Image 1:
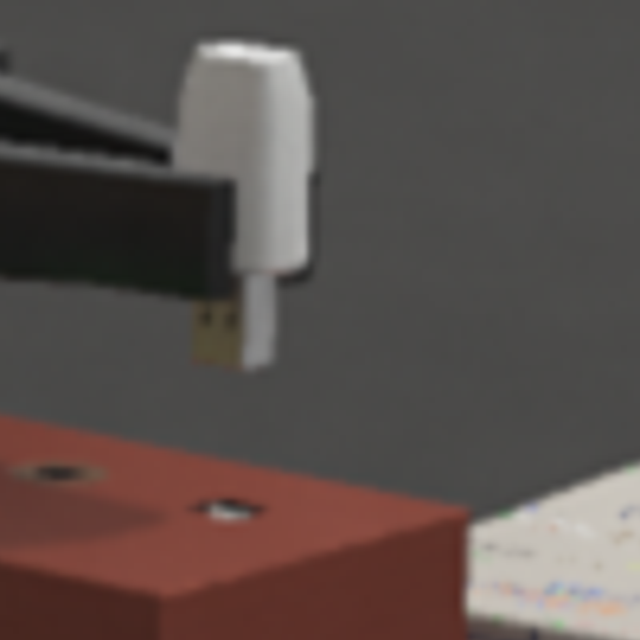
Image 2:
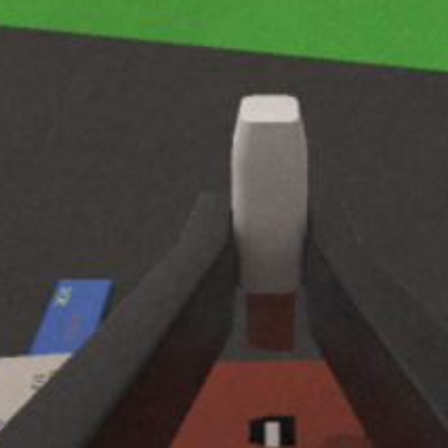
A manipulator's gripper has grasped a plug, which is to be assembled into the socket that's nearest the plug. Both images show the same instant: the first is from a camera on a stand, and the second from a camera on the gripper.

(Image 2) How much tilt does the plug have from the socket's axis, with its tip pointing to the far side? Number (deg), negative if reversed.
0

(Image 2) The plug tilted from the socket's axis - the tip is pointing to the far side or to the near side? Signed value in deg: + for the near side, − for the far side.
0
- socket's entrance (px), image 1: (229, 508)
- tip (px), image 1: (235, 361)
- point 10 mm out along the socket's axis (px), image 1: (232, 427)
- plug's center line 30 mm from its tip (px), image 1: (244, 115)
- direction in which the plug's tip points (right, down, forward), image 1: [-0.03, 0.99, 0.16]
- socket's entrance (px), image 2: (272, 431)
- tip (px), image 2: (270, 338)
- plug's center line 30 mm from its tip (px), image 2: (269, 159)
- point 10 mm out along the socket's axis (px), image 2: (272, 380)
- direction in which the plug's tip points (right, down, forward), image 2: [0.00, 0.89, 0.46]
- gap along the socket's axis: 18.1 mm
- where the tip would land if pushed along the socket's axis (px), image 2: (271, 431)
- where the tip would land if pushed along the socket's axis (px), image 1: (230, 508)

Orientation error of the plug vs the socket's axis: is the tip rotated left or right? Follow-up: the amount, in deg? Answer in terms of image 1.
0 deg
